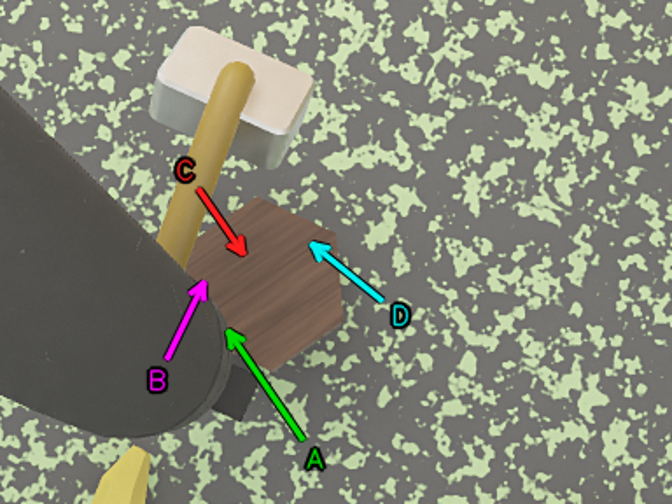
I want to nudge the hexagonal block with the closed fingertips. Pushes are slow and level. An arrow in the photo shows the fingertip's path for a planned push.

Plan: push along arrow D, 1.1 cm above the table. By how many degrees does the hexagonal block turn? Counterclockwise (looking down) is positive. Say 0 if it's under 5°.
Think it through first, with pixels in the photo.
The push goes from [381, 300] to [312, 244].
In the photo, it goes mostly left.
The center of mass is at [265, 286].
The push's line passes above the center of mass.
Pushing left, above the center of mass, turns it counterclockwise.
Answer: 26
